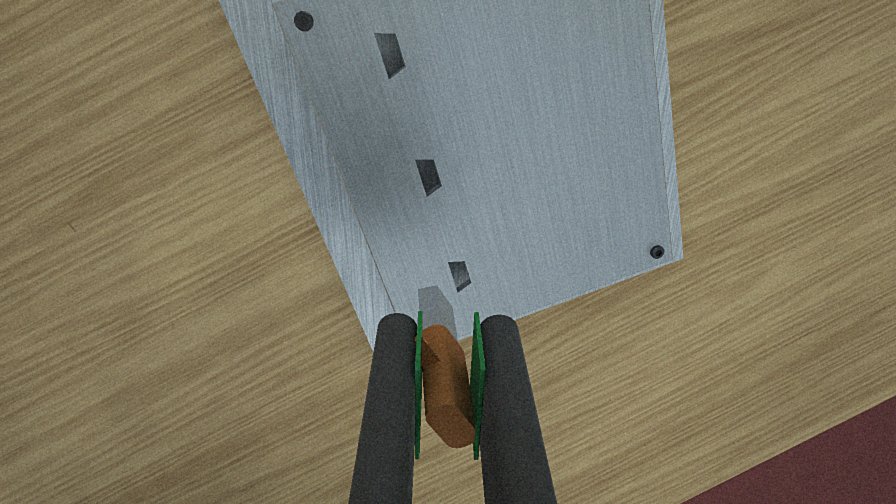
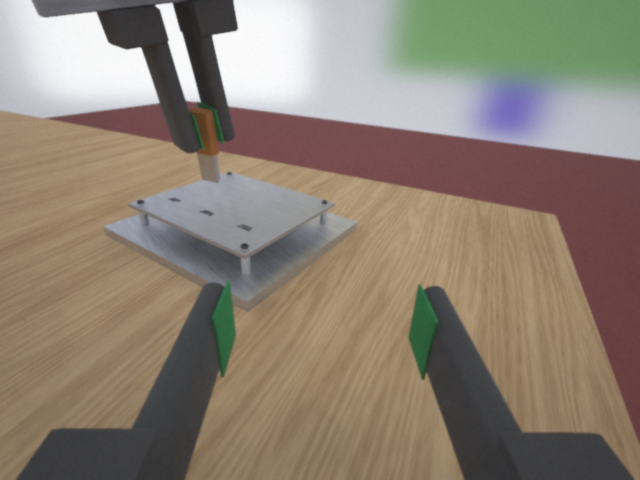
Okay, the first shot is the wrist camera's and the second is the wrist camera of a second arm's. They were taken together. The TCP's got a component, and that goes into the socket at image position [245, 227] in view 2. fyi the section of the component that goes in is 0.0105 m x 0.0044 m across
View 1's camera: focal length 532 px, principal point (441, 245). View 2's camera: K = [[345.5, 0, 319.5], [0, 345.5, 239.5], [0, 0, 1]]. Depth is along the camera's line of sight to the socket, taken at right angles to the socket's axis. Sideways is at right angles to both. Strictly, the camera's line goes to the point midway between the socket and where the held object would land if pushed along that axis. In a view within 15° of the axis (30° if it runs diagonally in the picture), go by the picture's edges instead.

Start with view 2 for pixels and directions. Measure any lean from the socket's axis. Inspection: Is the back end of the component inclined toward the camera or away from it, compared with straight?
The back end is inclined 8.8° toward the camera.

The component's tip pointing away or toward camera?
away

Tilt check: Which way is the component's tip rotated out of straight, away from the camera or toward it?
The tip is rotated 8.8° away from the camera.

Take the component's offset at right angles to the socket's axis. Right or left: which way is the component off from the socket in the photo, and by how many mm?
Left, 15.9 mm

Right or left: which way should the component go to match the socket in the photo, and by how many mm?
Right, 15.9 mm

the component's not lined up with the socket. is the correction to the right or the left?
to the right

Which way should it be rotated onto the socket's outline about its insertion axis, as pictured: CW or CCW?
CW

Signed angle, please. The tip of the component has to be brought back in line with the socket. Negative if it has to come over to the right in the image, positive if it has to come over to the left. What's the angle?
3.1°

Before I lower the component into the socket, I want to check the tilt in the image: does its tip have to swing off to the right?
No
